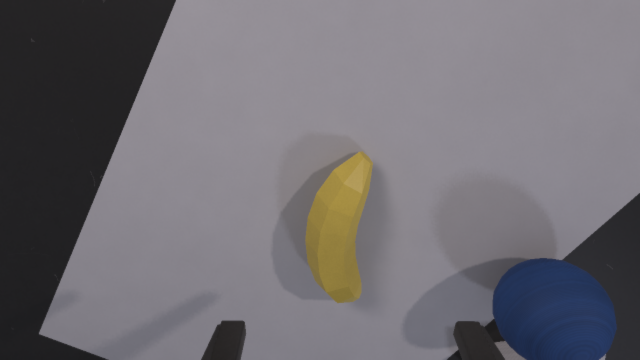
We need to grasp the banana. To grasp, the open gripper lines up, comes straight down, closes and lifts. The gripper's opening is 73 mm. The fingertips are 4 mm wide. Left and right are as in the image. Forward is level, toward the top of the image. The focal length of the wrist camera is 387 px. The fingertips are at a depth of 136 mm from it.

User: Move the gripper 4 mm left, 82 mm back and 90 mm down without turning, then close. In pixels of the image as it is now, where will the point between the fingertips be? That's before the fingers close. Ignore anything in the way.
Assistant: (329, 306)

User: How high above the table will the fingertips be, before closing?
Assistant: 12 mm

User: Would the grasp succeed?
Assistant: No.
